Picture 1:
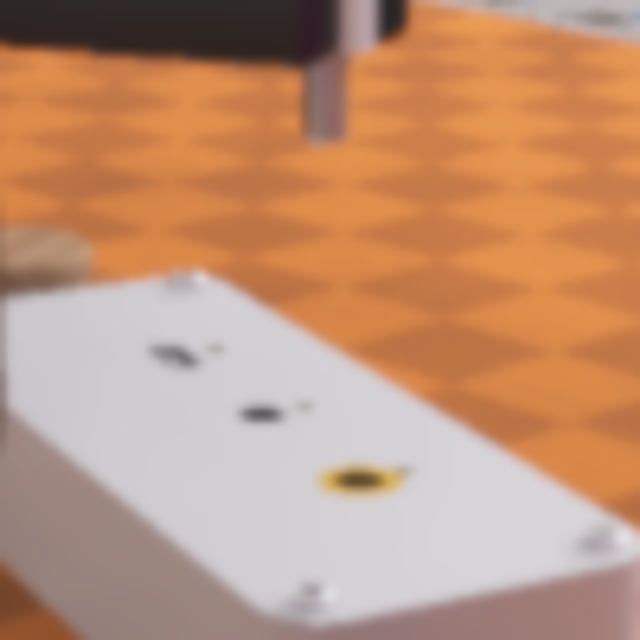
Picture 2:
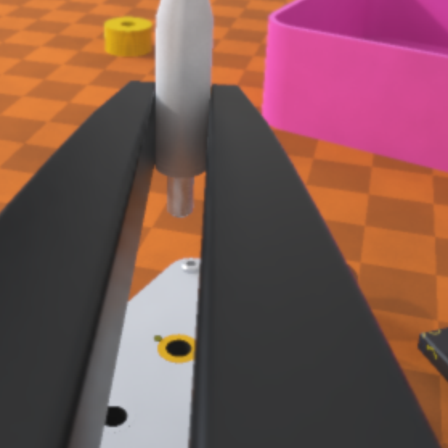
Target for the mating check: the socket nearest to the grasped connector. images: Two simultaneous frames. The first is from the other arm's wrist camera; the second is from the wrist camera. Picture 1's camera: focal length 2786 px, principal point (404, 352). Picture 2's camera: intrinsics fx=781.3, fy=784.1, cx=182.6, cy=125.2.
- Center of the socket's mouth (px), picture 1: (359, 480)
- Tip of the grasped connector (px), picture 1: (325, 141)
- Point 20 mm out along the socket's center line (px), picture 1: (361, 317)
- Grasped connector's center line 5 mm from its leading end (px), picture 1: (325, 97)
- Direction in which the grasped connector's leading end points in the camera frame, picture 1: [-0.02, 0.95, 0.31]
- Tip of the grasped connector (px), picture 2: (179, 212)
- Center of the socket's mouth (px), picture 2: (178, 348)
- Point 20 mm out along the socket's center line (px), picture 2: (180, 277)
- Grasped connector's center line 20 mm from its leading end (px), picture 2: (182, 125)
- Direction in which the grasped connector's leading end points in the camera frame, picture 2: [-0.02, 0.91, 0.41]
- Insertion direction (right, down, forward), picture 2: [-0.02, 0.91, 0.41]
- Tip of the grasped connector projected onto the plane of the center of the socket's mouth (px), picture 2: (175, 363)
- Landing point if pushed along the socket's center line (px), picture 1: (322, 470)

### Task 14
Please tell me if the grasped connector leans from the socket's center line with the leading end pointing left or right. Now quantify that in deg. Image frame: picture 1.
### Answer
0°

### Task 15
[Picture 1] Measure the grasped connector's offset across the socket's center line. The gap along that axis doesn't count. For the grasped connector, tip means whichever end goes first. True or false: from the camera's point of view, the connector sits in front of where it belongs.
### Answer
False

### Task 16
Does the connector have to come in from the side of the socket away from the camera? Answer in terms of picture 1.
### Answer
Yes

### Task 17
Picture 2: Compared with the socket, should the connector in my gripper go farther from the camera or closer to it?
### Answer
It should go farther from the camera.
